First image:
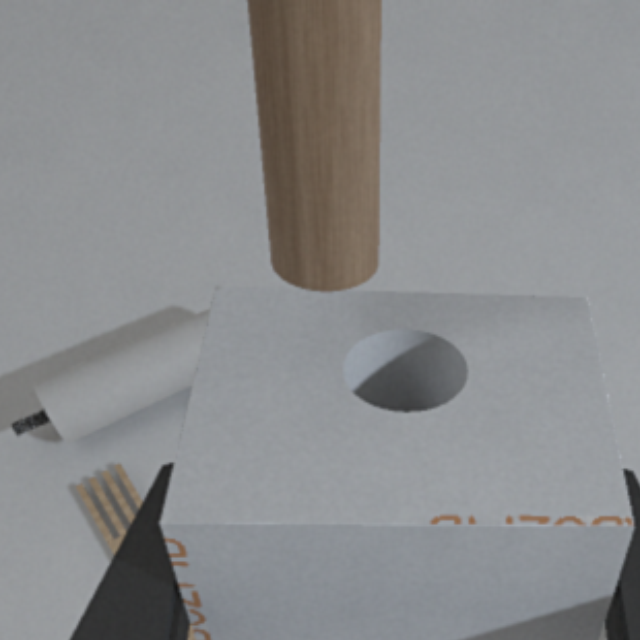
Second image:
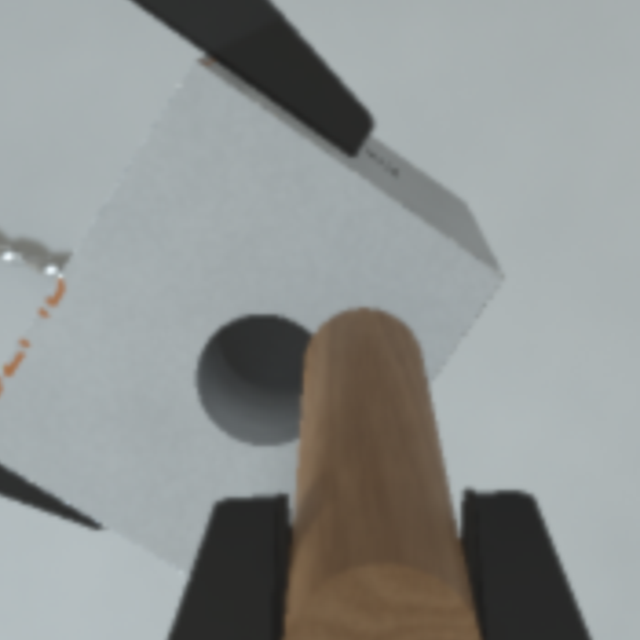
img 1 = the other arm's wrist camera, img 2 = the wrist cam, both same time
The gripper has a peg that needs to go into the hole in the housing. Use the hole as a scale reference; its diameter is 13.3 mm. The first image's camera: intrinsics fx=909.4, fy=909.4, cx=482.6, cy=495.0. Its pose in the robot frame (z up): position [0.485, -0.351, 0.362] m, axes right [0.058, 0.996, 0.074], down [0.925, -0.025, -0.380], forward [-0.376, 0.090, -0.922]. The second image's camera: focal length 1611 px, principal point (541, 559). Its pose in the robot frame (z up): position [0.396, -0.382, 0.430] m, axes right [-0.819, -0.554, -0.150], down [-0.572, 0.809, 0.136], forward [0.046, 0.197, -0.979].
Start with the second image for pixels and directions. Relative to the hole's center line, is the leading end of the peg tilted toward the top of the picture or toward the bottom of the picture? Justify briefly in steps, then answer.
Leading end at (364, 366)
50 mm back along its center line: (377, 559)
If it were straight, that would be at (367, 535)
The difference has a component of 24.6 px toward the bottom of the picture
At about 14.81 px/mm, that's 24.6 / 14.81 = 1.7 mm
Its back end leans asin(1.7 / 50) = 2° that way, so its leading end points toward the top of the picture
So: up
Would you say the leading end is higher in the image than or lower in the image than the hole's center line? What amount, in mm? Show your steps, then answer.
Leading end at (364, 366), hole at (264, 381)
Gap along the axis ≈ 9.1 mm
Pushed straight in, it lands at (364, 346)
Its miss has a component of 32.5 px toward the top of the picture
Scale that way ≈ 10.03 px/mm
Offset = 32.5 / 10.03 = 3.2 mm
So: 3.2 mm higher
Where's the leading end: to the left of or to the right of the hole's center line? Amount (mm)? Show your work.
Leading end at (364, 366), hole at (264, 381)
Gap along the axis ≈ 9.1 mm
Pushed straight in, it lands at (364, 346)
Its miss has a component of 101.1 px right
Scale that way ≈ 10.27 px/mm
Offset = 101.1 / 10.27 = 9.8 mm
So: 9.8 mm right
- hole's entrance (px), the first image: (406, 369)
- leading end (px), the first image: (325, 260)
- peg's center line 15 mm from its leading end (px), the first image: (319, 117)
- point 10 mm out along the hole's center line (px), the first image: (406, 291)
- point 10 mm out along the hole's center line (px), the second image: (258, 405)
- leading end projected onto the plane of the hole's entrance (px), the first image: (330, 330)
